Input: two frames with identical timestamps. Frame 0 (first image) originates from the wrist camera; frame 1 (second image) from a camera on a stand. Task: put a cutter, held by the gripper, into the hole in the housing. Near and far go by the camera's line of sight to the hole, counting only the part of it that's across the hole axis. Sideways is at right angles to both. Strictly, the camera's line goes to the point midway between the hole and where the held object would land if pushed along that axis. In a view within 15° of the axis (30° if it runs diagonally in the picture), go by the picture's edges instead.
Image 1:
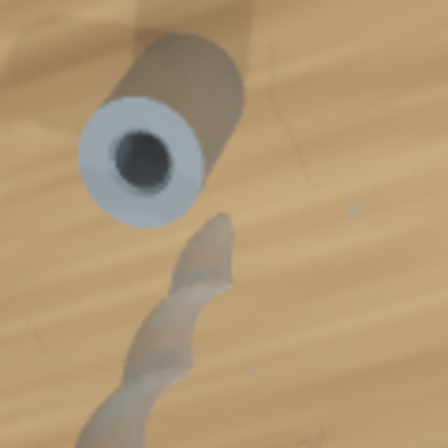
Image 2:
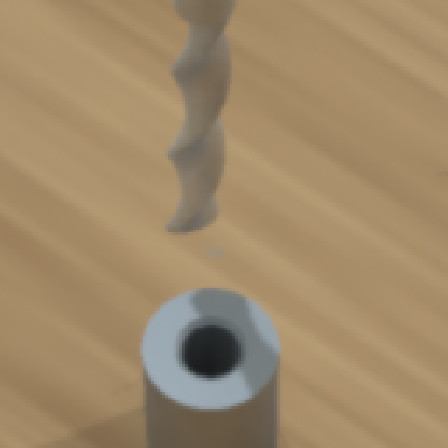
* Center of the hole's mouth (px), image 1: [140, 162]
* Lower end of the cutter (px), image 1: [221, 239]
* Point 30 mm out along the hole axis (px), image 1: [68, 270]
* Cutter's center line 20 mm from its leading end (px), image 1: [177, 324]
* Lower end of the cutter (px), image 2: [192, 220]
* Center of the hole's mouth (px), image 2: [210, 348]
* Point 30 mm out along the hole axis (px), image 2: [209, 225]
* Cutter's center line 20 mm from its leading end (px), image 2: [197, 135]
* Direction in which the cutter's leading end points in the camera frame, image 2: [-0.04, 0.45, 0.89]
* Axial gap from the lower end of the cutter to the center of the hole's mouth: 8.4 mm
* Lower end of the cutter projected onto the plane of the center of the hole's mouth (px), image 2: [193, 254]
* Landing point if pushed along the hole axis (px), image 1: [236, 210]
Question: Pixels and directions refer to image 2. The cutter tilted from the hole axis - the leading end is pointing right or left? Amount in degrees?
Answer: 2 degrees left
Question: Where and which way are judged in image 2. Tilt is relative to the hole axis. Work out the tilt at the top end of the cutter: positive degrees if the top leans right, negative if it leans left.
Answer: +2°
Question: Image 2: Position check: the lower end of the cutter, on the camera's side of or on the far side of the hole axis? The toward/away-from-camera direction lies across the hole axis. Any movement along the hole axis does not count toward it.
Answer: Far side
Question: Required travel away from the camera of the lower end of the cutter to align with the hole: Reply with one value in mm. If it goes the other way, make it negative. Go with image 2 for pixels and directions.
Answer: -13.9
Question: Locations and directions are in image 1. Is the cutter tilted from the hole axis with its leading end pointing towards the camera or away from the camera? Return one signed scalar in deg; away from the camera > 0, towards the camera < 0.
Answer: -2
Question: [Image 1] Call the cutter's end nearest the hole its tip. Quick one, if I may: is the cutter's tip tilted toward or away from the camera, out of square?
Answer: Toward
